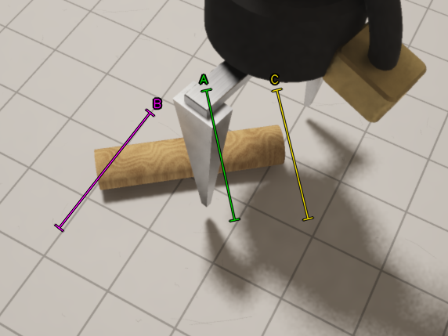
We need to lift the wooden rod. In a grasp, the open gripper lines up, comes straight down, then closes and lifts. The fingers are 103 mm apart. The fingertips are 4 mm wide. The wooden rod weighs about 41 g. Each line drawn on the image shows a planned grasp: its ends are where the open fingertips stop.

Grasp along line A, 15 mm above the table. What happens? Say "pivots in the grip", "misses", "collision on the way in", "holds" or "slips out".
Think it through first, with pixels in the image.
Open fingertips: [206, 90] and [234, 220]
Way in: clear.
The fingers overlap it by 12 mm from their tips.
Width at the pads: 25 mm
Once gripped, the pads press on it about 5° from head-on.
Weight: about 41 g
Center of mass: [190, 156], 20 mm horizontally from the middle of where it's gripped
The pads can hold that.
Answer: holds
